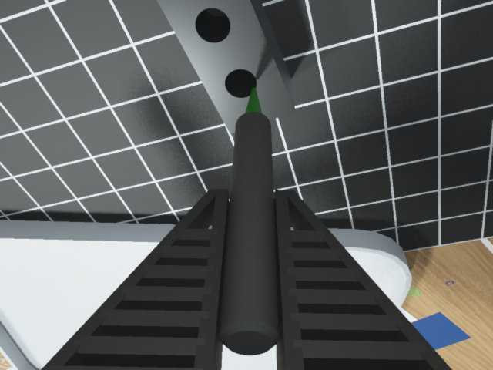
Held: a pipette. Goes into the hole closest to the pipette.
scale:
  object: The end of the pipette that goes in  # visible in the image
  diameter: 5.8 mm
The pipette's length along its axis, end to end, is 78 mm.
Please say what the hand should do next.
Tilt the pipette's back end 2 degrees away from the camera, pivoting on its leading end. Move the pipette 3.9 mm left. Then guide it straight in.
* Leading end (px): [254, 89]
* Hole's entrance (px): [240, 83]
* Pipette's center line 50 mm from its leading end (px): [251, 209]
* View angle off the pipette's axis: 28 degrees
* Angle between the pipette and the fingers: 7 degrees
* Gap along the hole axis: 3.1 mm
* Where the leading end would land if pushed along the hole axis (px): [254, 84]
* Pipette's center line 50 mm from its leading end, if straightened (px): [252, 216]
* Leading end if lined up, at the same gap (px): [240, 89]
